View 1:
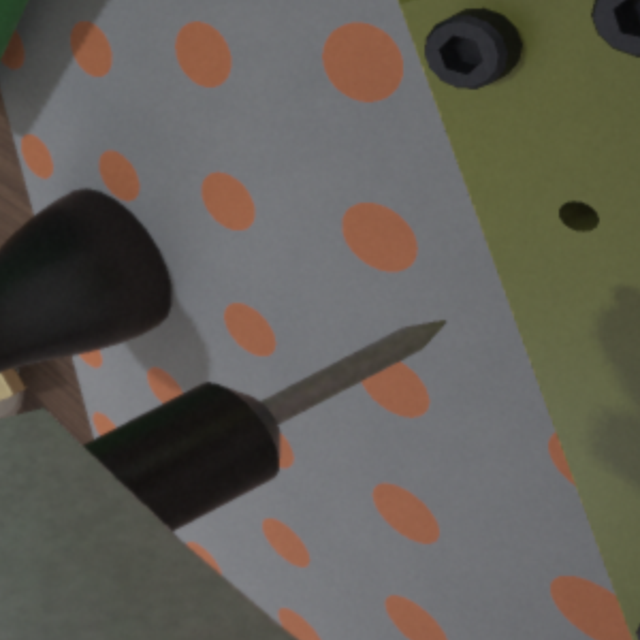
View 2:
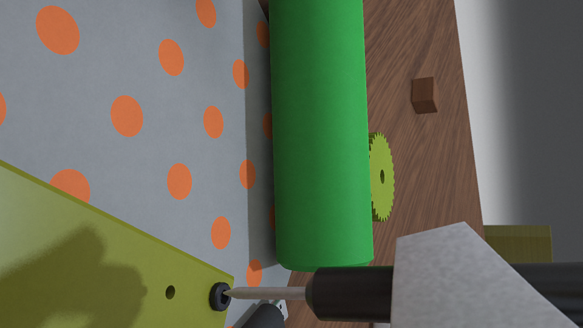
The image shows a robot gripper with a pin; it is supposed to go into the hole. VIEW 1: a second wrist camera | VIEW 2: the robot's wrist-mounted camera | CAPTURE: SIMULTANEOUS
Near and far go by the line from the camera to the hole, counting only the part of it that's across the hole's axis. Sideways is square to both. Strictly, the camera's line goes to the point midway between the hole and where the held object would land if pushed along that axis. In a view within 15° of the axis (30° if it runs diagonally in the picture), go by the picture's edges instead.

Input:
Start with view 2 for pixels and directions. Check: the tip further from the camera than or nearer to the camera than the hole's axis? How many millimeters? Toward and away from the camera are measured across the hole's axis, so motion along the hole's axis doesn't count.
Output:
Nearer, 1.9 mm
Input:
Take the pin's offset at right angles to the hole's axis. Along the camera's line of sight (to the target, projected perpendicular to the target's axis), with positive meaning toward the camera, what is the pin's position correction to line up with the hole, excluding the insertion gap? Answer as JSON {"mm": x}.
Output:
{"mm": -1.9}
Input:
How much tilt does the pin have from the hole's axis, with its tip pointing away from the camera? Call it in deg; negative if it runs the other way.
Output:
-1
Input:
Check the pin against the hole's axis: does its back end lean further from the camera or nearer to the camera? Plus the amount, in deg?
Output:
Further, 1°
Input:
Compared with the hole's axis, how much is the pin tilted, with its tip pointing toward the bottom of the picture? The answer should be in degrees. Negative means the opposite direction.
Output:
4
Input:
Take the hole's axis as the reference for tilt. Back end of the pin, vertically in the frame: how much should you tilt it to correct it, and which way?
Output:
4°, down
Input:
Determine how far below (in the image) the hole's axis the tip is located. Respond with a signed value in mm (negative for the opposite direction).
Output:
-0.7
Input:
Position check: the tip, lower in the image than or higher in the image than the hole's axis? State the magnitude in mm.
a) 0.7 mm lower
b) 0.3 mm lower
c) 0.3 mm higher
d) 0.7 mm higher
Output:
d
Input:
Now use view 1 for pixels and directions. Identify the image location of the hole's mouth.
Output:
(578, 216)
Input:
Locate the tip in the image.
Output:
(445, 321)
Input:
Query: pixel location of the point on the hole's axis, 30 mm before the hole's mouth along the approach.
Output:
(238, 414)
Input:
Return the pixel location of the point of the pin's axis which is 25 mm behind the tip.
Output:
(135, 483)
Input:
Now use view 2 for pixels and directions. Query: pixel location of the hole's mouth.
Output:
(170, 292)
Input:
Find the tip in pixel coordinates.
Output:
(223, 292)
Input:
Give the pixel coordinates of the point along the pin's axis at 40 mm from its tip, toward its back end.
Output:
(495, 294)
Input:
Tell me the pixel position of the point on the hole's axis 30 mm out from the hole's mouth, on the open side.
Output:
(327, 307)
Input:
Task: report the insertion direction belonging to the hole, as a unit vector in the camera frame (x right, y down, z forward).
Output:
[-0.88, 0.06, 0.47]
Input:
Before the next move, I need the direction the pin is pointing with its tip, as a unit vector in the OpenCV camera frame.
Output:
[-0.90, 0.12, 0.43]
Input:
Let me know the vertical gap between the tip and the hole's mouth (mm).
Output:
12.6 mm
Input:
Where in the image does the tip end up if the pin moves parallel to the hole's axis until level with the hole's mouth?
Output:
(163, 287)
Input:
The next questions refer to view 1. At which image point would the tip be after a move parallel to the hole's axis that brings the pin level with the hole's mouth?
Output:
(581, 241)
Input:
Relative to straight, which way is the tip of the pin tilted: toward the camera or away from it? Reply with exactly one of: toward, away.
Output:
toward
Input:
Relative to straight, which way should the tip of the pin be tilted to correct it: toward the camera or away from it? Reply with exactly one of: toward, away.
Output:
away
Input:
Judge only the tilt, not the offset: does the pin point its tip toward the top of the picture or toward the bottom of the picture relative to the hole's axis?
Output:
Down
